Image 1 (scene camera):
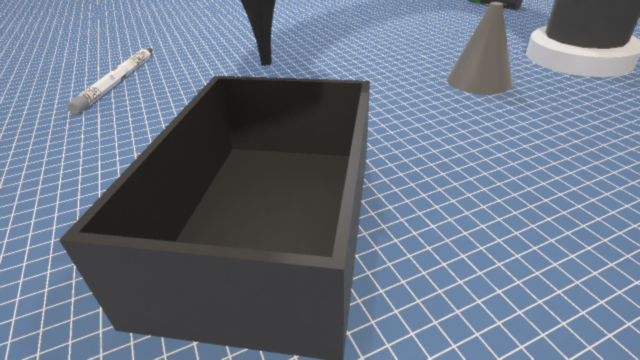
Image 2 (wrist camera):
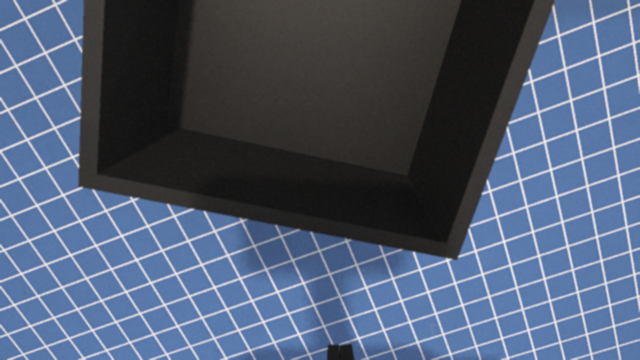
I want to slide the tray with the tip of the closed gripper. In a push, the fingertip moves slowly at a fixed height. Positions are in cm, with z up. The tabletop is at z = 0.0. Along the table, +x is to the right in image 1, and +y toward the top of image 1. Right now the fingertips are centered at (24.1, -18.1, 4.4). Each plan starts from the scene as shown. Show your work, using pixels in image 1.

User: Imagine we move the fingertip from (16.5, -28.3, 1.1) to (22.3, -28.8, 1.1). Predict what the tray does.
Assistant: Center of mass: (265, 195)
Path: (106, 202) to (215, 206)
The line of the push goes through the center of mass.
That leaves almost no lever to turn it.
Answer: It slides along with almost no turn.

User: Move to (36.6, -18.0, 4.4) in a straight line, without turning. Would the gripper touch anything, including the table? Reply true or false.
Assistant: Path of the gripper's tip: (266, 64) to (453, 57)
Height above the table: 4.4 cm to 4.4 cm
Nothing is in the way.
Answer: false

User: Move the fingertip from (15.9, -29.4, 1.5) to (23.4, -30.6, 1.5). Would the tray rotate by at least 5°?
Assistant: Center of mass: (265, 195)
Path: (82, 210) to (229, 223)
Looking along the push, its line passes 1.7 cm right of the center of mass.
Pushing on the right turns it counterclockwise.
Answer: Yes

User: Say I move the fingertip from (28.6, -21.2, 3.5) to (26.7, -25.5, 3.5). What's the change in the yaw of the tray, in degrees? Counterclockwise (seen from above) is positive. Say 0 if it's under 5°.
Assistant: Center of mass: (265, 195)
Path: (335, 94) to (302, 129)
Looking along the push, its line passes 0.1 cm left of the center of mass.
That leaves almost no lever to turn it.
Answer: 0

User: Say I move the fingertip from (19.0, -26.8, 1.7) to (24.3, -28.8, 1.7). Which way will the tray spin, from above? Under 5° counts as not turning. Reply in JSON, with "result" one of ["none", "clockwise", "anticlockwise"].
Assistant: Center of mass: (265, 195)
Path: (161, 174) to (253, 195)
Looking along the push, its line passes 0.1 cm left of the center of mass.
That leaves almost no lever to turn it.
Answer: {"result": "none"}
